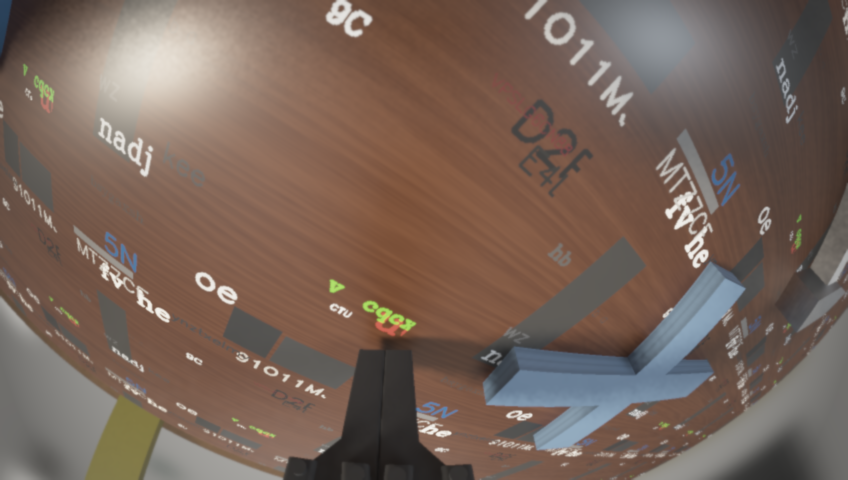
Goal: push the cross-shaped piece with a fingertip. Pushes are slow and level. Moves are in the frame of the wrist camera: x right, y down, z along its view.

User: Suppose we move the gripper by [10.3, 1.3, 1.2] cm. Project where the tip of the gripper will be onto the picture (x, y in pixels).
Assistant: [624, 366]

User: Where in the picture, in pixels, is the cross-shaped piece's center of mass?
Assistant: [629, 382]

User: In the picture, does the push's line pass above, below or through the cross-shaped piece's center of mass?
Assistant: Above it

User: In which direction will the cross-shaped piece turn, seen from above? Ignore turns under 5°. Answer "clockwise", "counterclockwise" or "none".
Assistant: clockwise
